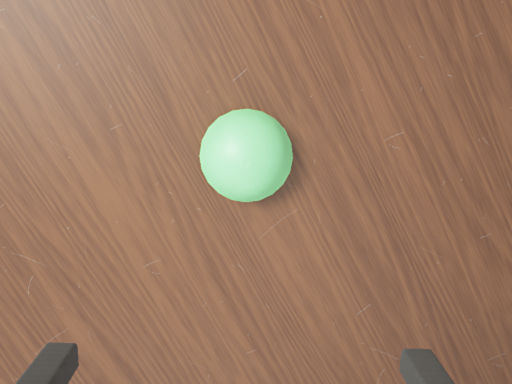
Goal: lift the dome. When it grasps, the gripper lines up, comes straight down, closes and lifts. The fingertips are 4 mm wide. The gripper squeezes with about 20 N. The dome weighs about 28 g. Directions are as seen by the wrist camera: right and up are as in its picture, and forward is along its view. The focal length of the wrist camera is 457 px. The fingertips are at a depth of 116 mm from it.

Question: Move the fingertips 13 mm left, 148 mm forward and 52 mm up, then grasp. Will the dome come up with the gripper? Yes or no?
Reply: No

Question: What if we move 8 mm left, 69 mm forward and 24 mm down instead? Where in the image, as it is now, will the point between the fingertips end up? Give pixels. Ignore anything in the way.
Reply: (227, 355)

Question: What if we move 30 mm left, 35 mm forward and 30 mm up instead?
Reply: (152, 226)

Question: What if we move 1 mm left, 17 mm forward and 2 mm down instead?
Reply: (238, 344)

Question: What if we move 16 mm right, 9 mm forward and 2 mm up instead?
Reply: (301, 336)

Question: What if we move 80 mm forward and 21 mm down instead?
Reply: (246, 337)
